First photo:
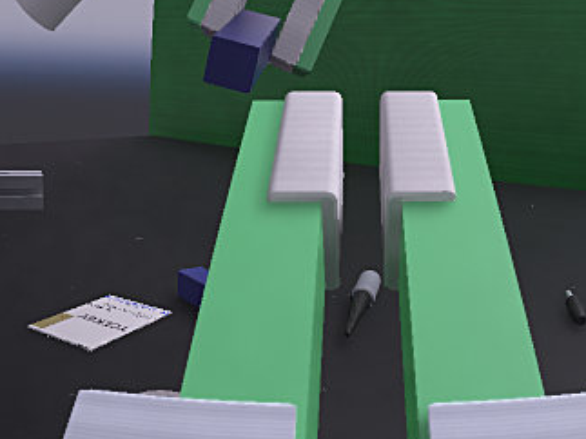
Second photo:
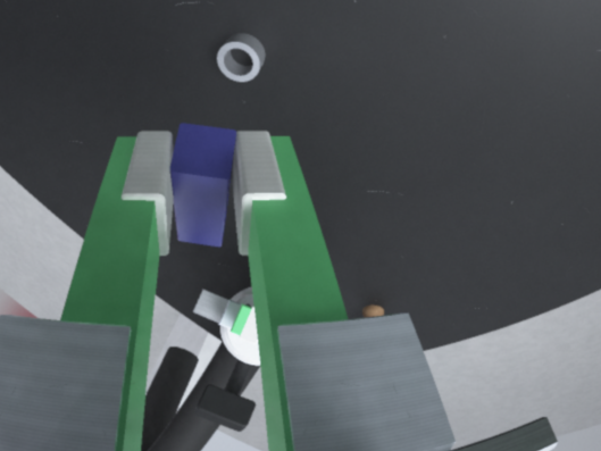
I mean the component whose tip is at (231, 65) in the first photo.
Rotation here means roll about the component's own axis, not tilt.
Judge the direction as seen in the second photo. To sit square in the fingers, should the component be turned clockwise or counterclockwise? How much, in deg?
9° counterclockwise

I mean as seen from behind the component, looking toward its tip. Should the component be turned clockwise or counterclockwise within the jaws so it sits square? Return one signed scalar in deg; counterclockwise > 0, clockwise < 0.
9

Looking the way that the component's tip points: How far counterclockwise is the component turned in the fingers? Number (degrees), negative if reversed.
-9
